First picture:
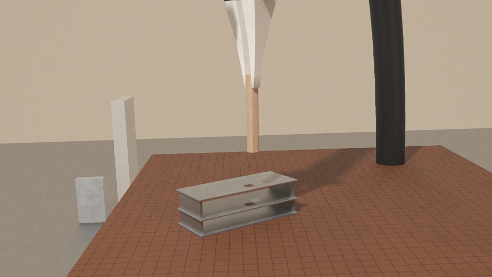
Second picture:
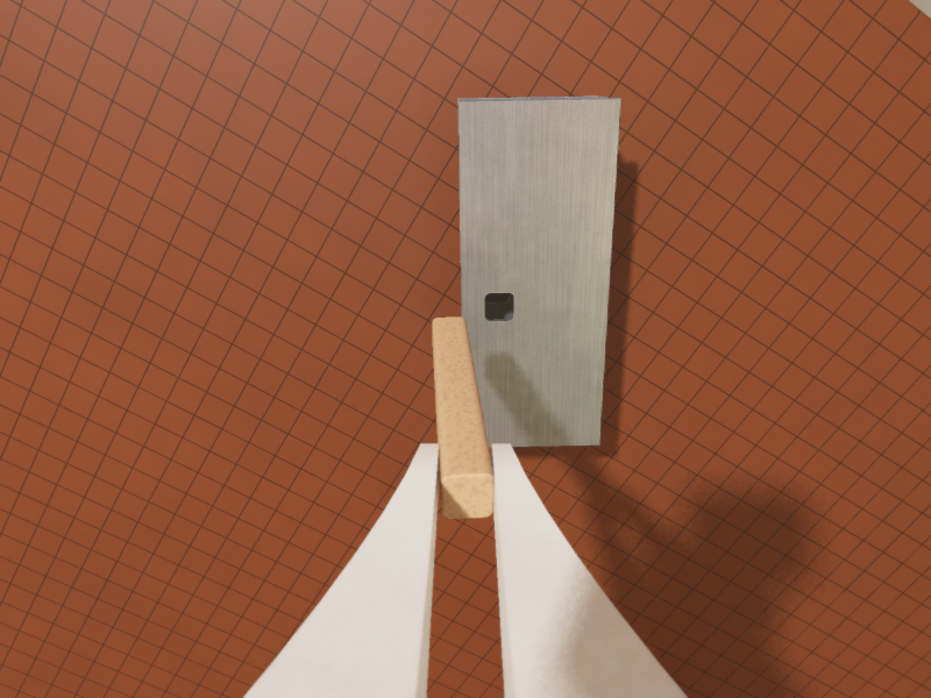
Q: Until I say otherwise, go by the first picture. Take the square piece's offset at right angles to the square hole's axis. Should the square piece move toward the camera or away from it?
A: away
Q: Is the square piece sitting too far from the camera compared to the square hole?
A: No
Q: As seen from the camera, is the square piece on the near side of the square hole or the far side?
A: near
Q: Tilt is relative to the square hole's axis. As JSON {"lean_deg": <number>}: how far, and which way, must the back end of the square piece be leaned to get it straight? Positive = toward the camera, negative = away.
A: {"lean_deg": 4}
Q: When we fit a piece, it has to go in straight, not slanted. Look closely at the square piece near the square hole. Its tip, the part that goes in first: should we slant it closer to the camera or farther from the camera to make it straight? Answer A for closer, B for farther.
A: B
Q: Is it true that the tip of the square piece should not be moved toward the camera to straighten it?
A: Yes
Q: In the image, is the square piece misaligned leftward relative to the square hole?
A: No
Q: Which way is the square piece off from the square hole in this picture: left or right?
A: right
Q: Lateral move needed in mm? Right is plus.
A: -5.3 mm
